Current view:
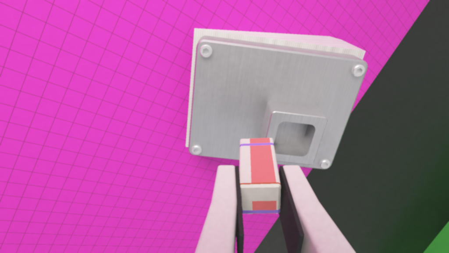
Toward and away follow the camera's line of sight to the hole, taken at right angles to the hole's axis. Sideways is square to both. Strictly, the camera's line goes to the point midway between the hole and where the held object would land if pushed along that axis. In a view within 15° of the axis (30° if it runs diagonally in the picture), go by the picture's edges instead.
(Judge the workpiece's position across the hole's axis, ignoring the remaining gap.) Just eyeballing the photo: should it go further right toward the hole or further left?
It should go further right.

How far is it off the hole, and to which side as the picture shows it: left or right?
20.0 mm to the left

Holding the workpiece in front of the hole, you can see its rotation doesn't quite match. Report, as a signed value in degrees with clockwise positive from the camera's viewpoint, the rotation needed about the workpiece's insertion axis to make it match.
+12 degrees

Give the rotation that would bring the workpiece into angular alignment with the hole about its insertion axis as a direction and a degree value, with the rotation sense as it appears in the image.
clockwise 12 deg

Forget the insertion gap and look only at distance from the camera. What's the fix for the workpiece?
Move it away from the camera.

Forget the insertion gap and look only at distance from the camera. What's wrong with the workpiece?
Too close to the camera.

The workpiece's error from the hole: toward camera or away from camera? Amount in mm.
Toward camera, 11.4 mm.

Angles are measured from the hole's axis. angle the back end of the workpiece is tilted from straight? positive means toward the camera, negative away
-2°

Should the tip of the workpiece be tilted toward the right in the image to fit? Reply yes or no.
no

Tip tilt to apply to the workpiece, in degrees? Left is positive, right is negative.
+4°

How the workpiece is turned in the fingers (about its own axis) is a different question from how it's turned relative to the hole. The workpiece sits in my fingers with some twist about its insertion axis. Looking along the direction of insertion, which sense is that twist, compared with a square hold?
Counterclockwise

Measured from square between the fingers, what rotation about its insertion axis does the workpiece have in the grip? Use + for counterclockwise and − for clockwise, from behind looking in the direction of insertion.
5°
